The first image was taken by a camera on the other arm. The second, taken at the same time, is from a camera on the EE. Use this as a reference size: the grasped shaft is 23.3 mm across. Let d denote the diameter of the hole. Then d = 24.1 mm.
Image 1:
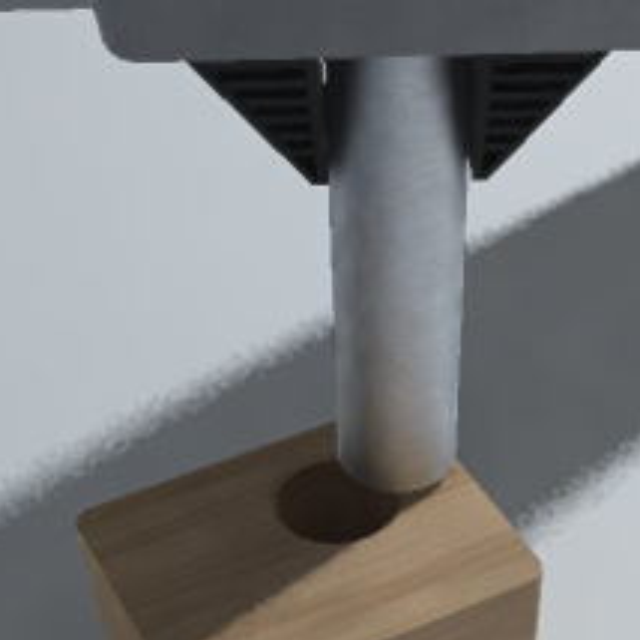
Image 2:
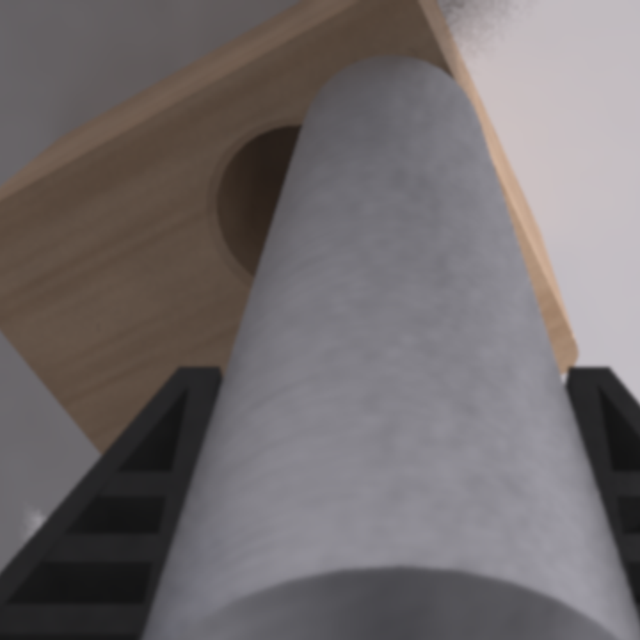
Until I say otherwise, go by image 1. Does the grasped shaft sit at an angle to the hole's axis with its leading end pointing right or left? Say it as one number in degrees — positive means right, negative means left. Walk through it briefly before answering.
Leading end at (396, 460)
50 mm back along its center line: (397, 236)
If it were straight, that would be at (391, 236)
The difference has a component of 6.6 px right
At about 5.79 px/mm, that's 6.6 / 5.79 = 1.1 mm
Its tail end leans asin(1.1 / 50) = 1° that way, so its leading end points left
Answer: -1

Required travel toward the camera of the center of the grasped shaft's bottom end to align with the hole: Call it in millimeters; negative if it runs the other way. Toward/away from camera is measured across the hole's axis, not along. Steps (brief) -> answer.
Image 1: leading end at (396, 460), hole at (336, 496)
Image 2: leading end at (392, 147), hole at (304, 217)
Let g be the gap along the axis, d the offset away from image 1's camera, and s the offset to the right in image 1
s ≈ 12.1 mm
In image 1 it looks 6.3 mm out along the axis: 0.74 g + 0.67 d - 0.02 s = 6.3
In image 2 it looks -12.0 mm out along the axis: 0.35 g - 0.88 d - 0.33 s = -12.0
Solving: g = 0.4 mm, d = 9.3 mm
Answer: +9.3

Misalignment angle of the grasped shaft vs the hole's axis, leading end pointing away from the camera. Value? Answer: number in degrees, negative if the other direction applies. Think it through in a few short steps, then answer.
If it were straight, the grasped shaft would be seen about 49° from end-on
It's seen about 49° from end-on
Its tail end leans 49 - 49 = 0°
Answer: 0
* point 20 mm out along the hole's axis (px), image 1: (331, 414)
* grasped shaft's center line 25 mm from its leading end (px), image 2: (392, 212)
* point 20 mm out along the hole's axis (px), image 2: (287, 275)
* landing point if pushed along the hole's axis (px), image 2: (392, 146)
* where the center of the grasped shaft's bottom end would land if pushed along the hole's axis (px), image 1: (396, 461)
